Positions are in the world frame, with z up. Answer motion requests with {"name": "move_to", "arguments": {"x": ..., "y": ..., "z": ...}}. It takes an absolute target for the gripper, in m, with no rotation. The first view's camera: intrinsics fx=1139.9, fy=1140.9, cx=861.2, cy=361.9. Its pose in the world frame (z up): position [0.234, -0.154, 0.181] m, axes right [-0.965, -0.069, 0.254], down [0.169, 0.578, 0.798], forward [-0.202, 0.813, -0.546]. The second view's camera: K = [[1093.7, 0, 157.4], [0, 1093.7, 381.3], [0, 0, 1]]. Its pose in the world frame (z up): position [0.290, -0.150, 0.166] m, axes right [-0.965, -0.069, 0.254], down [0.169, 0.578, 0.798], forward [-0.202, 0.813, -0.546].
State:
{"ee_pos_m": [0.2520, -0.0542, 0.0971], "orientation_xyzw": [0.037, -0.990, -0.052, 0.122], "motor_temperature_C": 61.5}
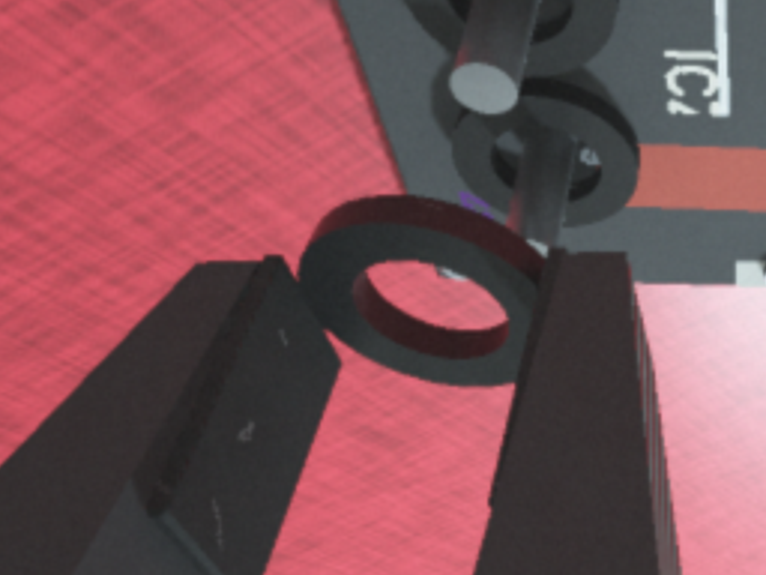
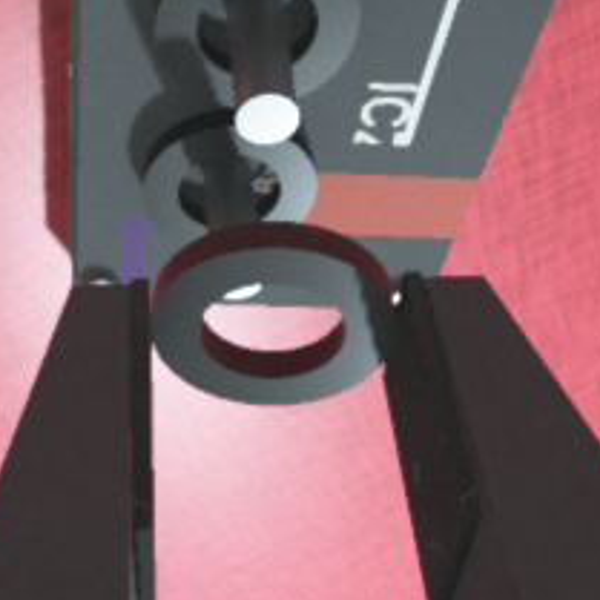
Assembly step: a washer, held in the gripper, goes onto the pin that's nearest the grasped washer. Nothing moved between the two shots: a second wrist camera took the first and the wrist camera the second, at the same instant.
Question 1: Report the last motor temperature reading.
61.5 C
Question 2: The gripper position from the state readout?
[0.2520, -0.0542, 0.0971]
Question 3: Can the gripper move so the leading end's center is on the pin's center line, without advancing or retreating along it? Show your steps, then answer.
Now at [0.2520, -0.0542, 0.0971]
Move by [-0.0007, -0.0044, 0.0002]
x: 0.2520 - 0.0007 = 0.2513
y: -0.0542 - 0.0044 = -0.0586
z: 0.0971 + 0.0002 = 0.0973
Answer: {"name": "move_to", "arguments": {"x": 0.2513, "y": -0.0586, "z": 0.0973}}
